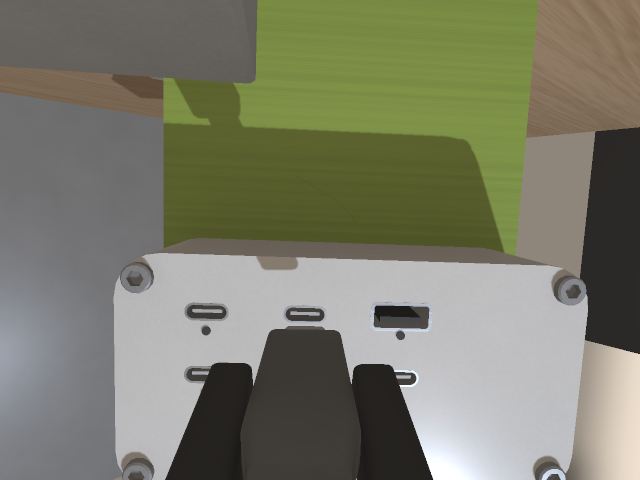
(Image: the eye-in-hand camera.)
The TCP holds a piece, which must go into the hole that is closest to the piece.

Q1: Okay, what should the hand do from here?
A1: It's lined up and straight, so push it straight in.
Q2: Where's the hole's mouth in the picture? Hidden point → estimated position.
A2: x=305, y=314
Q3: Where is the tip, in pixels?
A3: x=304, y=331
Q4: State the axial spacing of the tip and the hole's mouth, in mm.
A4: 11.4 mm
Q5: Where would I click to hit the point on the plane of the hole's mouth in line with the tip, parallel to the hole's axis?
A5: x=304, y=314
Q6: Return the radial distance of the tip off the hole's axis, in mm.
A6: 0.2 mm
